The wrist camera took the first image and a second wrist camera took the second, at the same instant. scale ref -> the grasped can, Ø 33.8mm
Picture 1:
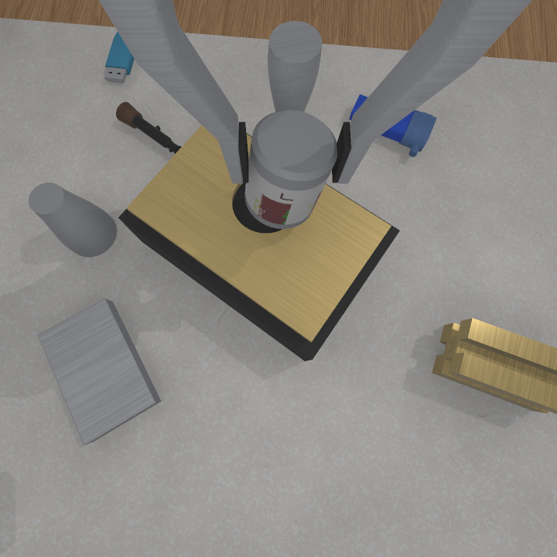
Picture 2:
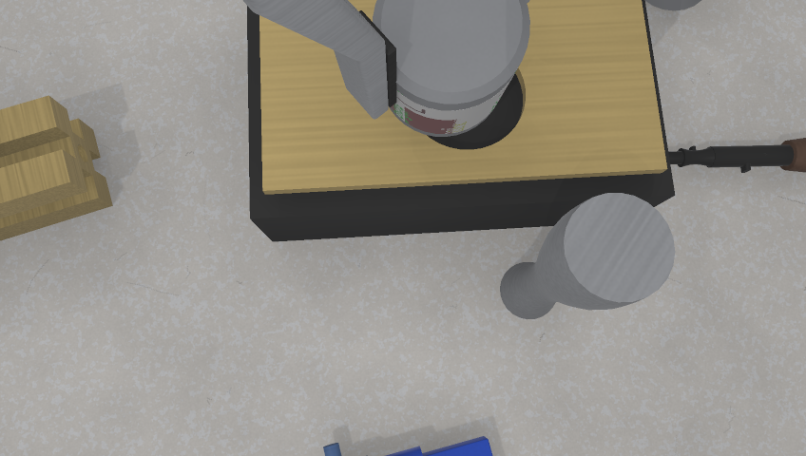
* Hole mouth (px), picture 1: [265, 201]
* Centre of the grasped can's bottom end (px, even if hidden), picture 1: [279, 200]
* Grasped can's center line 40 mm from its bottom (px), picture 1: [296, 140]
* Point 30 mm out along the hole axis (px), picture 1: [265, 169]
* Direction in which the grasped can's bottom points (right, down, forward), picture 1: [-0.13, 0.35, 0.93]
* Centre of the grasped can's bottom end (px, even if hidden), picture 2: [441, 77]
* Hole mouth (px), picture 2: [465, 92]
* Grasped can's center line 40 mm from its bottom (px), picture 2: [451, 22]
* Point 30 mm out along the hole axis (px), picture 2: [480, 40]
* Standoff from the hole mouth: 10.6 mm
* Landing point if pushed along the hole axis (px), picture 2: [438, 93]
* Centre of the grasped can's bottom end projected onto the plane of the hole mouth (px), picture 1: [278, 209]
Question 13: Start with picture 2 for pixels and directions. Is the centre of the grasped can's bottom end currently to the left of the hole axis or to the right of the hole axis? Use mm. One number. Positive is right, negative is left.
-7.7
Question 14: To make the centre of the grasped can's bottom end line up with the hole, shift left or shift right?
Right
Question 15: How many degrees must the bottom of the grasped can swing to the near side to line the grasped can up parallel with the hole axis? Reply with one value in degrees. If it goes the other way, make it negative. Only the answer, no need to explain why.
10
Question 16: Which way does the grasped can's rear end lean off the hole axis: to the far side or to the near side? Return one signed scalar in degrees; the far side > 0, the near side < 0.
-10
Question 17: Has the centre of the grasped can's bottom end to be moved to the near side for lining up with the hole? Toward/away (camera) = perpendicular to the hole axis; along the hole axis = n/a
No
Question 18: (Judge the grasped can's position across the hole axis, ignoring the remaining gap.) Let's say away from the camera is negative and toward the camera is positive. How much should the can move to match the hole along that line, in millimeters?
-2.4 mm
